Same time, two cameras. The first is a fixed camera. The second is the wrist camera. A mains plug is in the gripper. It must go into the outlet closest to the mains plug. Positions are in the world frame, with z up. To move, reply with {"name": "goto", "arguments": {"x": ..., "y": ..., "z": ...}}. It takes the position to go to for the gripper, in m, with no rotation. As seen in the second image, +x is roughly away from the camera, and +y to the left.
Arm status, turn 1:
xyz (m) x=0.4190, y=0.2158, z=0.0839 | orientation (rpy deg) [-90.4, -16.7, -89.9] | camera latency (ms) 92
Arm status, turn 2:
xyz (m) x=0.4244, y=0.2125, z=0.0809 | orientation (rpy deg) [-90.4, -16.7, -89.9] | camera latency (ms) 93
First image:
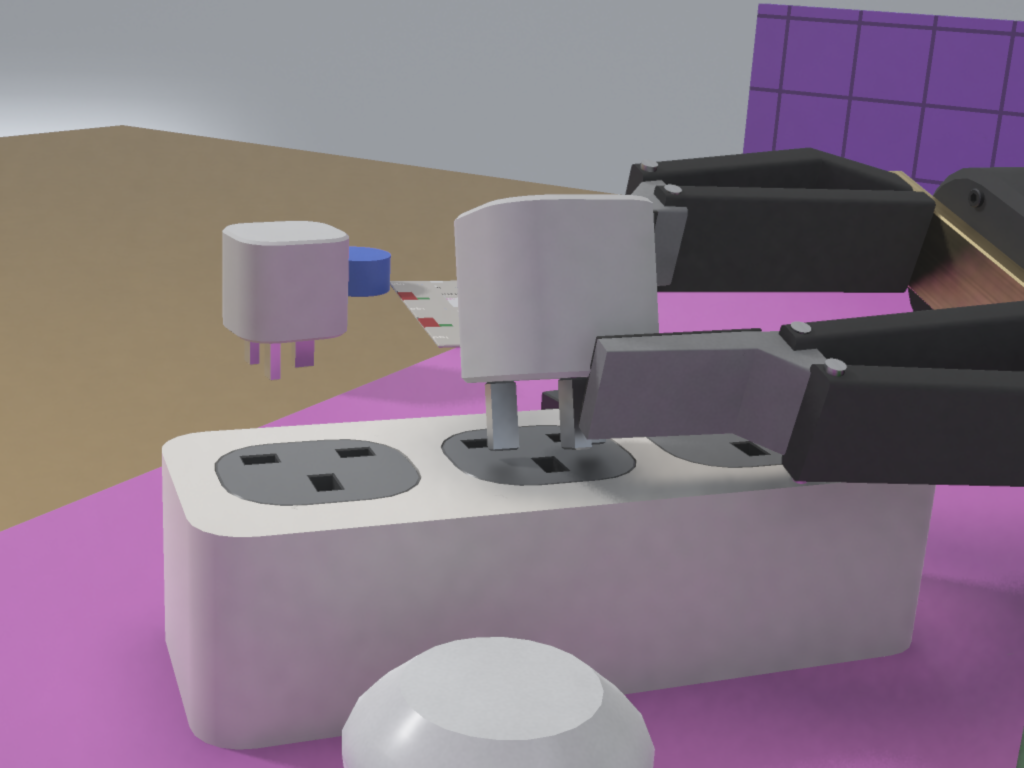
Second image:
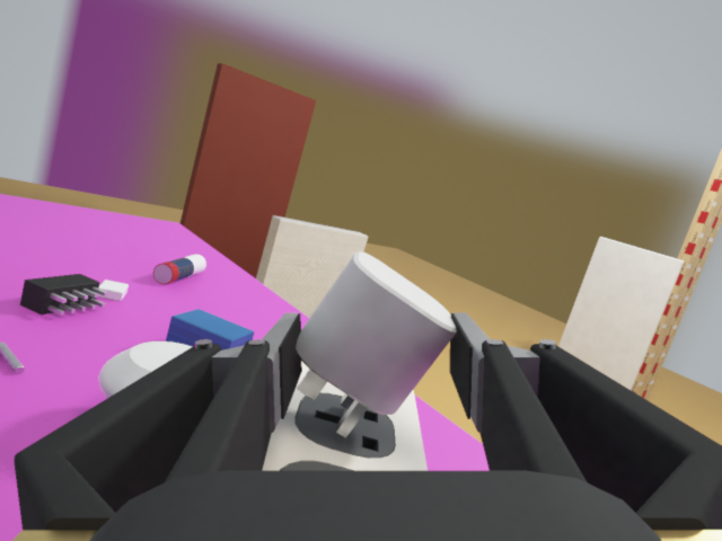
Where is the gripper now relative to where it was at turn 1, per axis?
x=0.0054, y=-0.0033, z=-0.0030

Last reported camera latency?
93 ms

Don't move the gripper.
{"name": "goto", "arguments": {"x": 0.4244, "y": 0.2125, "z": 0.0809}}
